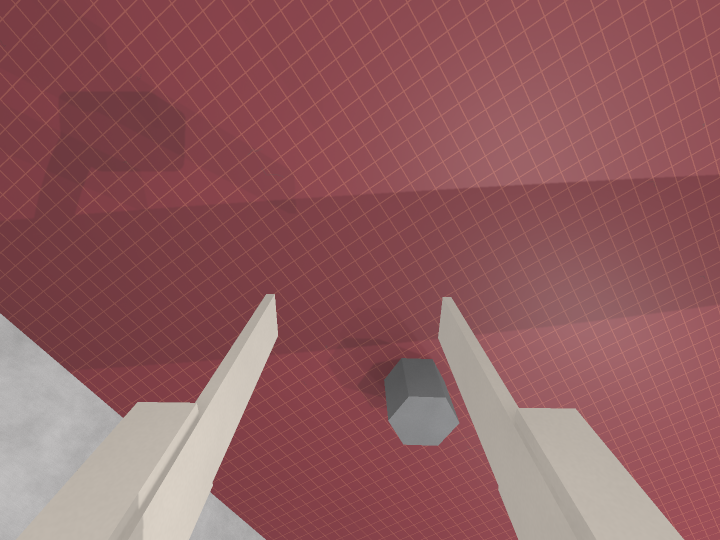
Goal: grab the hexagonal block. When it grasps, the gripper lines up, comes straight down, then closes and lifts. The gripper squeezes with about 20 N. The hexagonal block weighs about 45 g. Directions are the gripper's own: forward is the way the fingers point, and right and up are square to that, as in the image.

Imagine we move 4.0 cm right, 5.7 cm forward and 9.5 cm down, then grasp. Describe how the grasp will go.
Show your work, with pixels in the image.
Open fingertips: (362, 396) and (464, 398)
Their height above the table: 1.2 cm
Way in: clear.
The fingers overlap it by 2.7 cm from their tips.
Width at the pads: 4.4 cm
Once gripped, the pads press on it head-on.
Weight: about 45 g
Center of mass: (418, 399), 0.5 cm horizontally from the middle of where it's gripped
The pads can hold that.
Answer: It's held firmly, and lifts cleanly.

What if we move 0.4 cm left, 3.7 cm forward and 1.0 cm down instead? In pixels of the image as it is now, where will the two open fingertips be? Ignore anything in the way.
(286, 299) and (415, 301)

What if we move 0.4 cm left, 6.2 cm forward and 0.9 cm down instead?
(295, 280) and (410, 282)

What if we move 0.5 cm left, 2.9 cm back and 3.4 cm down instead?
(251, 424) and (434, 427)

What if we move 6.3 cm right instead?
(420, 316) and (582, 319)
